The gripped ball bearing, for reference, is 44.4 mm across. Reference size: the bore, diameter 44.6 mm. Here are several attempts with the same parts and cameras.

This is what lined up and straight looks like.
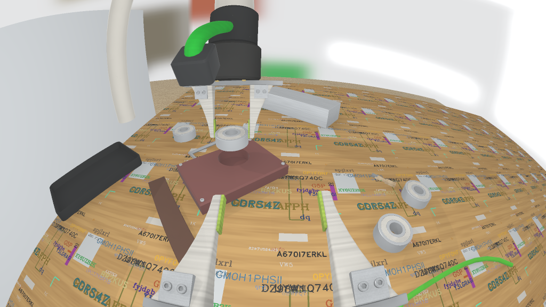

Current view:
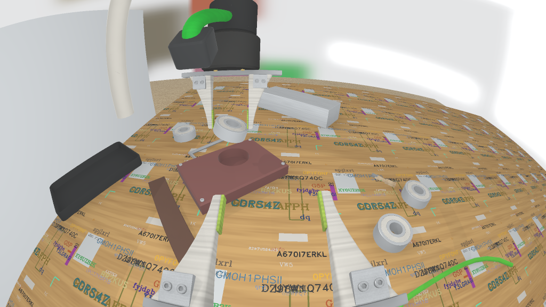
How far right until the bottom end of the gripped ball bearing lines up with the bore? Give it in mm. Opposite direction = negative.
3
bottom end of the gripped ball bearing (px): (229, 133)

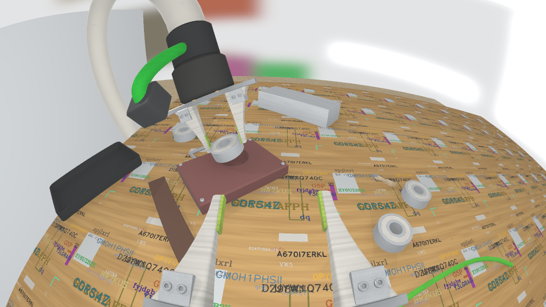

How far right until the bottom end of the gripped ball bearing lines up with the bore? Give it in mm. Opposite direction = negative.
6
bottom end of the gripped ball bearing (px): (229, 151)

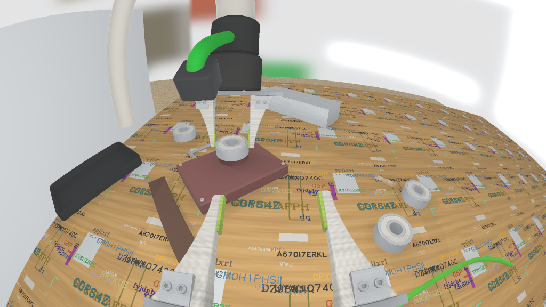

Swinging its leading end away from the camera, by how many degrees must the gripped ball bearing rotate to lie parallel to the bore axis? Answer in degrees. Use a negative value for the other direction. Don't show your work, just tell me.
0

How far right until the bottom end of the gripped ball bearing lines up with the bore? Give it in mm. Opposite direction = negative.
1
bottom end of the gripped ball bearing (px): (232, 152)

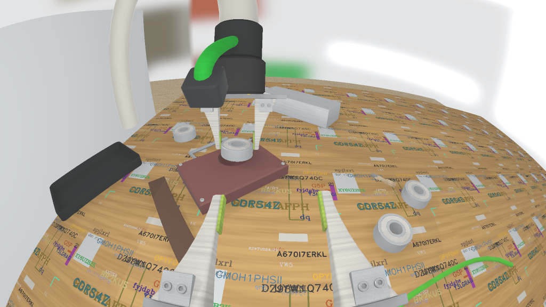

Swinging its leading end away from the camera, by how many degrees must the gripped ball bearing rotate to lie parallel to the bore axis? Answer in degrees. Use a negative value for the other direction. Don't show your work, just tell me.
6

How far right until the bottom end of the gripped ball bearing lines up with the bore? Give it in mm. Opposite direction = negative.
-5
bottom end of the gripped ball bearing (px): (236, 153)

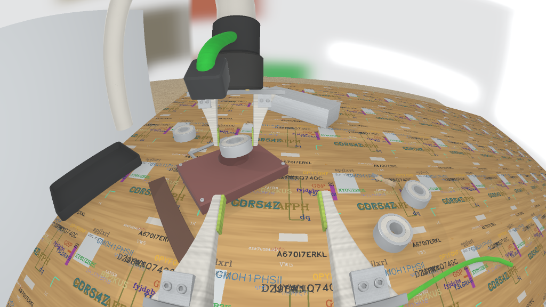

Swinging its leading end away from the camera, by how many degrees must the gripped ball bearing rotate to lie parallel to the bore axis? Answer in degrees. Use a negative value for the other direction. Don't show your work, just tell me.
9

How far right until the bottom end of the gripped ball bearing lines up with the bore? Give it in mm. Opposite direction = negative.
-6
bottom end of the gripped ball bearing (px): (236, 150)

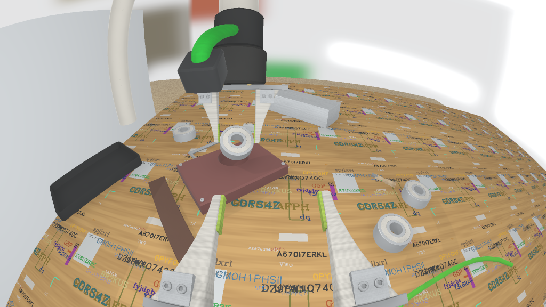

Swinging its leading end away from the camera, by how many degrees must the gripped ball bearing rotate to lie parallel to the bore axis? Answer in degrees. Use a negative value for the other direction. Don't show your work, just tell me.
-33

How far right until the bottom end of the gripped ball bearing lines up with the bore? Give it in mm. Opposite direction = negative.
-5
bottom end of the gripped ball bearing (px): (236, 145)
